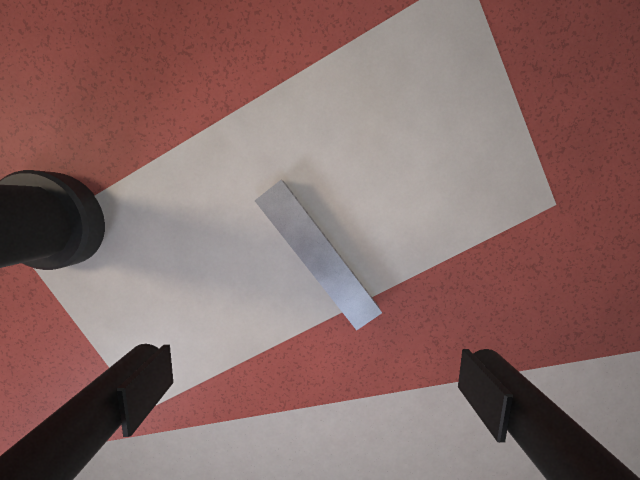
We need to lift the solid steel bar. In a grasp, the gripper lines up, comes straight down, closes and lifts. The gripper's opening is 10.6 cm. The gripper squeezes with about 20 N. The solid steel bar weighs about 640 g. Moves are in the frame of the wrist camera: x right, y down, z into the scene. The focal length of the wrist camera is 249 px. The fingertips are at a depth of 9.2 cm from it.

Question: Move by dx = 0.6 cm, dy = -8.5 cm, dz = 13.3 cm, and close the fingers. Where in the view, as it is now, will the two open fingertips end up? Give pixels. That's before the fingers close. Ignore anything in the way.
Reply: [266, 196] and [383, 198]

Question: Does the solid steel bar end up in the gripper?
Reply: No

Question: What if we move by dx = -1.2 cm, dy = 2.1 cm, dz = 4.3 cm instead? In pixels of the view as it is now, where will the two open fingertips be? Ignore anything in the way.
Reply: [197, 362] and [392, 365]

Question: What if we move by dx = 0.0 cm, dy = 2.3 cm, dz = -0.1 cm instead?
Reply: [171, 426] and [460, 430]
